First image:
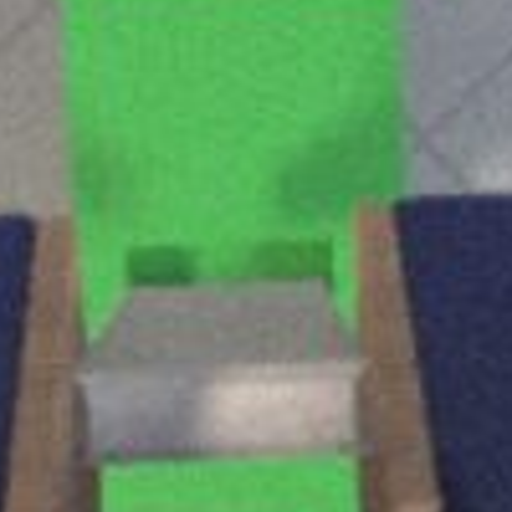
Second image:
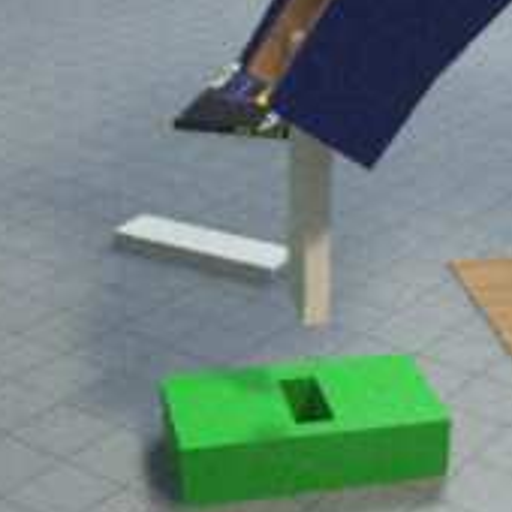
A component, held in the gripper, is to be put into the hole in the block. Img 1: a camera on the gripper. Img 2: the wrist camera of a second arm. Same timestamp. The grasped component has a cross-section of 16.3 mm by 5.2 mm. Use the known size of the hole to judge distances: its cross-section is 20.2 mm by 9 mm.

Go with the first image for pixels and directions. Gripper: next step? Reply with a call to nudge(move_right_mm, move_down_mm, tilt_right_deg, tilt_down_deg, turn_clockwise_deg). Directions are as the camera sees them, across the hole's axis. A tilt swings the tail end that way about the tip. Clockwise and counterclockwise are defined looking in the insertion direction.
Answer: nudge(0.2, -0.1, 0, 0, 0)
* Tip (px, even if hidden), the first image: (227,313)
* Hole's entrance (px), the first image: (230,289)
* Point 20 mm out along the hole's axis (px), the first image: (229,309)
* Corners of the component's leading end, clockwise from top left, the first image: (141,297), (310,290), (312,328), (143,336)
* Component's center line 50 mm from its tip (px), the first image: (222,395)
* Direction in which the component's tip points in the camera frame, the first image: [-0.01, -0.01, 1.00]
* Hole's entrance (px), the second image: (305,399)
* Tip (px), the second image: (307,311)
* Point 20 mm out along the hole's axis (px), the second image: (306,320)
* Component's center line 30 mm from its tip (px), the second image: (309,179)
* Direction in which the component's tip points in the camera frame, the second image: [-0.04, 0.87, 0.50]
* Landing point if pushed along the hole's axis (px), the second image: (306,400)
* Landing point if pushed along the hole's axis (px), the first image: (228,290)

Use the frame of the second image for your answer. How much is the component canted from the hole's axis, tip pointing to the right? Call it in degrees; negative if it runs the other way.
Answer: 0.1
